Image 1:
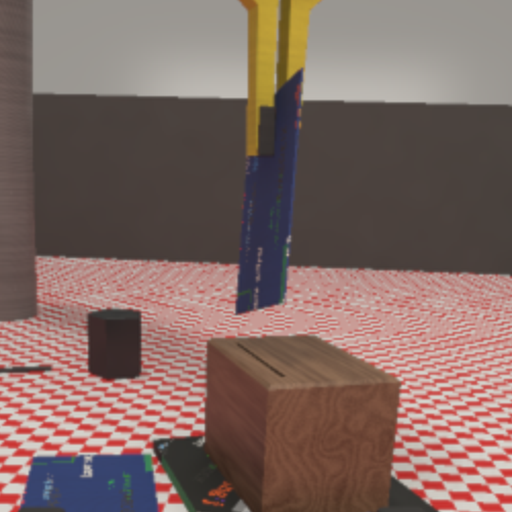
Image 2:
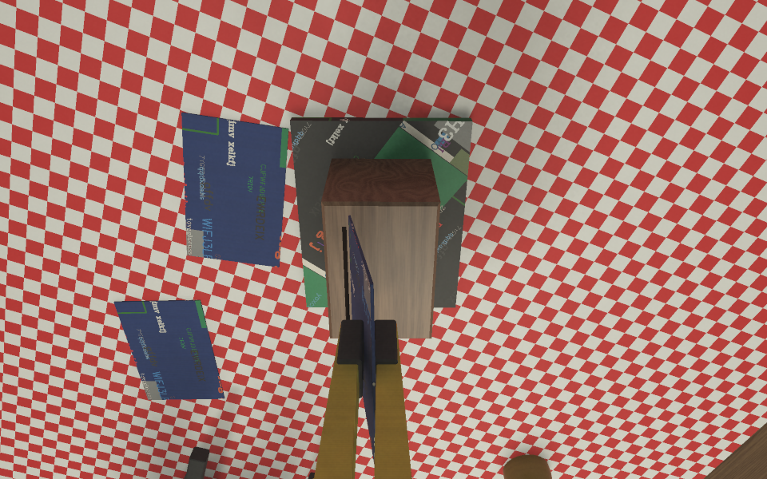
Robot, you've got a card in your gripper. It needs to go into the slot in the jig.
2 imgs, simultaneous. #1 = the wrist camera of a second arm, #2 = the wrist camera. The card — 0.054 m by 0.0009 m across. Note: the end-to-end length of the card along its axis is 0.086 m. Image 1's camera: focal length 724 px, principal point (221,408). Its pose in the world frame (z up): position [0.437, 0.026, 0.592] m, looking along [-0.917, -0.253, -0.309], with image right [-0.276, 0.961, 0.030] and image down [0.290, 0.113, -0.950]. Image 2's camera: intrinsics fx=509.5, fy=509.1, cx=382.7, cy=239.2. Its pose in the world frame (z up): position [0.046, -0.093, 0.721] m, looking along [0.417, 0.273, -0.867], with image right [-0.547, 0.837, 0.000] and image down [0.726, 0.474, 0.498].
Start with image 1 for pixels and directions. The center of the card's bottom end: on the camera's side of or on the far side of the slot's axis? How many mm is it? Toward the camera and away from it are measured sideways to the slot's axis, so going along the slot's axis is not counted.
far side, 13.0 mm
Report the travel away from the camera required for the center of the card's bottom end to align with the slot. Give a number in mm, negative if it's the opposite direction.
-13.0
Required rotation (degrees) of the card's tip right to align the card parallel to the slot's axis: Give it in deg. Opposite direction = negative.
1.7
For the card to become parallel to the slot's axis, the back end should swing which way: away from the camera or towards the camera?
towards
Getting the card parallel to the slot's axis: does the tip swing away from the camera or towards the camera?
away
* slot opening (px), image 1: (257,358)
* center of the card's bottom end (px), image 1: (257,309)
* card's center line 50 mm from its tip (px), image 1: (267,184)
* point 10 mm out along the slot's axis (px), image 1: (259,333)
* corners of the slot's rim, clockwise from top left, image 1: (234,343), (238,342), (286,376), (280,376)
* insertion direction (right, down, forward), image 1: [-0.03, 0.95, 0.31]
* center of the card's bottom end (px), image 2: (351,276)
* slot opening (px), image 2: (346,278)
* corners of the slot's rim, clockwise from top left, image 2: (341,227), (346,227), (350,324), (346,324)
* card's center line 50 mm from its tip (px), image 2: (361,324)
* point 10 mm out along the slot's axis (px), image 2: (344,291)
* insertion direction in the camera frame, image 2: [0.00, -0.50, 0.87]
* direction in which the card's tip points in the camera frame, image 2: [-0.13, -0.25, 0.96]
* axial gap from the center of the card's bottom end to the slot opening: 16.9 mm
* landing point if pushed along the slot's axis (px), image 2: (353,256)
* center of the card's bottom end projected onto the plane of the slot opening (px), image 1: (256,350)
